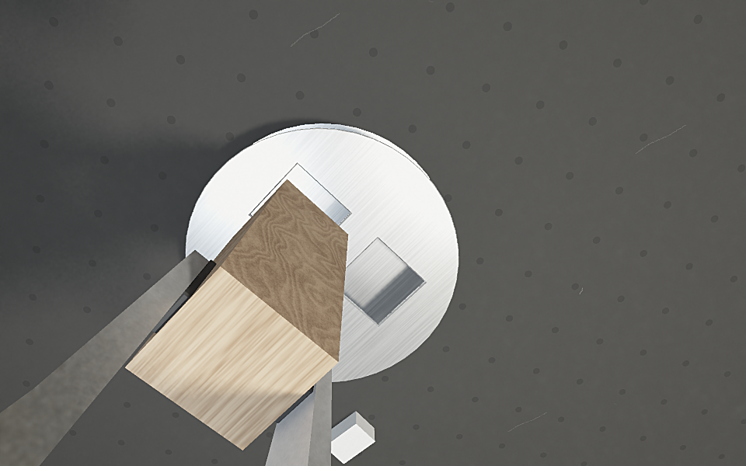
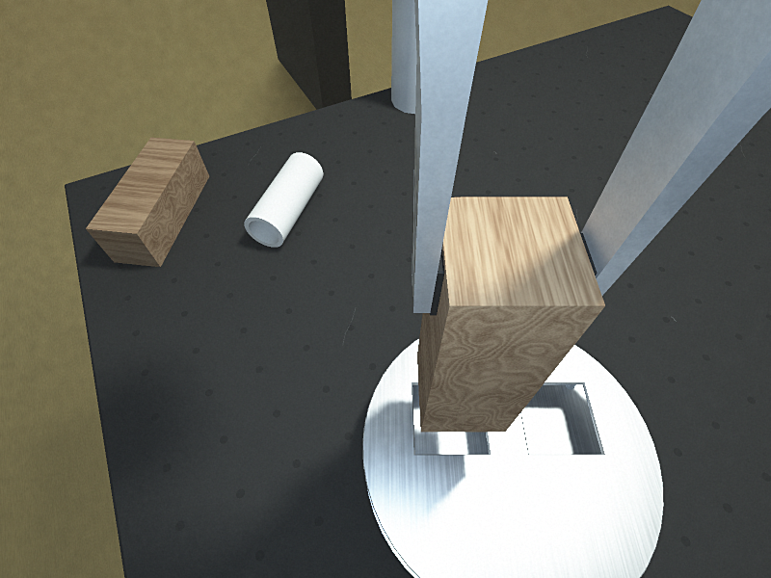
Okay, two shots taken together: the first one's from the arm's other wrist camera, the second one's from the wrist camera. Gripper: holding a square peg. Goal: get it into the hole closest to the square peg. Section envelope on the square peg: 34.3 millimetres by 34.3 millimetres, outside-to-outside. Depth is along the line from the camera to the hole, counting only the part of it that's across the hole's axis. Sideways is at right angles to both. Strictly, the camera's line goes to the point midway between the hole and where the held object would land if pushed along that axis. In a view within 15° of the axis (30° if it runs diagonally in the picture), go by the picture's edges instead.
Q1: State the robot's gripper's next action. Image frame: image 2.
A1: It's lined up and straight, so guide it straight in.
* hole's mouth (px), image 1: (300, 214)
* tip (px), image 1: (290, 235)
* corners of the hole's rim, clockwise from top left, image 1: (297, 164), (350, 213), (303, 260), (249, 215)
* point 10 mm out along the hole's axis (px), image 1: (297, 219)
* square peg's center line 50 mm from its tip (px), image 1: (268, 284)
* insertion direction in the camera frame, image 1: [-0.03, -0.31, 0.95]
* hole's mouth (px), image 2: (449, 416)
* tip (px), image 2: (458, 391)
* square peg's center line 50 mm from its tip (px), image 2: (480, 335)
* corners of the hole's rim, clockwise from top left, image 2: (412, 383), (479, 383), (489, 453), (415, 453)
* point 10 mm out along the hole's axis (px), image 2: (451, 410)
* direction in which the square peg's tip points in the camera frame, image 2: [0.00, 0.57, 0.82]
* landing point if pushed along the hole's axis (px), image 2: (449, 416)
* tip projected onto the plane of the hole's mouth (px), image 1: (300, 214)
